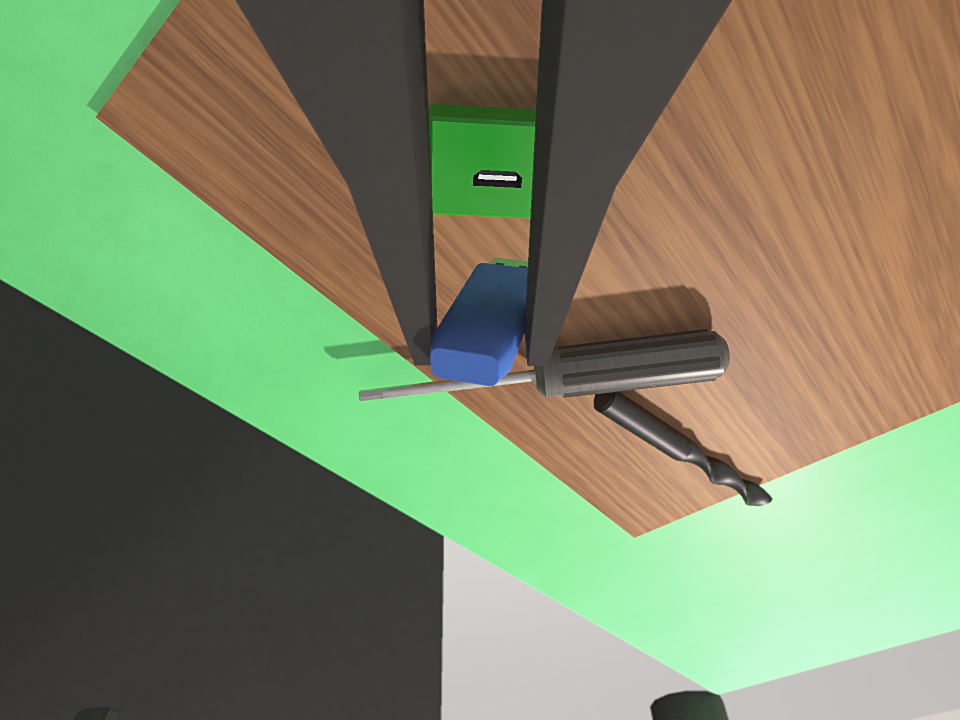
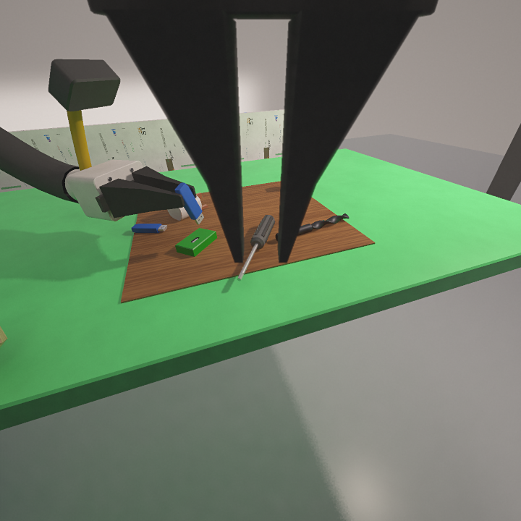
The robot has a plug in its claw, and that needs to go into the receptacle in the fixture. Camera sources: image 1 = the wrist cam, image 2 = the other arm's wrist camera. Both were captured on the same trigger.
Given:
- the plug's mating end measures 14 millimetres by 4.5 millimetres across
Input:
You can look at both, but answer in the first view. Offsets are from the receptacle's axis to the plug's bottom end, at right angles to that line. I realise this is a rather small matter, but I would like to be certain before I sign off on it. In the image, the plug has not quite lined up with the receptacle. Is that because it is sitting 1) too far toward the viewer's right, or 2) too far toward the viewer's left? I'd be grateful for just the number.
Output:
1
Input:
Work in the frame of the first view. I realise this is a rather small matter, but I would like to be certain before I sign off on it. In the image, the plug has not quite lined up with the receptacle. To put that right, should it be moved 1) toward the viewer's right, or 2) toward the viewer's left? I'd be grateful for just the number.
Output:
2
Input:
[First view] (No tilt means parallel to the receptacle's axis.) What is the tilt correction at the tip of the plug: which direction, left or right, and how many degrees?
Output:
Left, 15°
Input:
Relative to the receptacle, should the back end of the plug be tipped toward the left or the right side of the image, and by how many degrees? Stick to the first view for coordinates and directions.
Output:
Toward the right side, 15 degrees
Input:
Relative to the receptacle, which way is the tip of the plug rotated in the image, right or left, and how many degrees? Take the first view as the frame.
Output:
Right, 15 degrees
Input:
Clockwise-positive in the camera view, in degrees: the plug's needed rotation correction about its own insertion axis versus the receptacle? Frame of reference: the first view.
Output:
4°
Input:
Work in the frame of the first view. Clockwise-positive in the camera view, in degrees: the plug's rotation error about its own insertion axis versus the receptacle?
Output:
-4°
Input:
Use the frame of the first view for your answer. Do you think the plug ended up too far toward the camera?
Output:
No
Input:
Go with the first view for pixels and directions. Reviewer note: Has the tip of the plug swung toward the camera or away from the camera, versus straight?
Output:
The tip has swung 11° away from the camera.
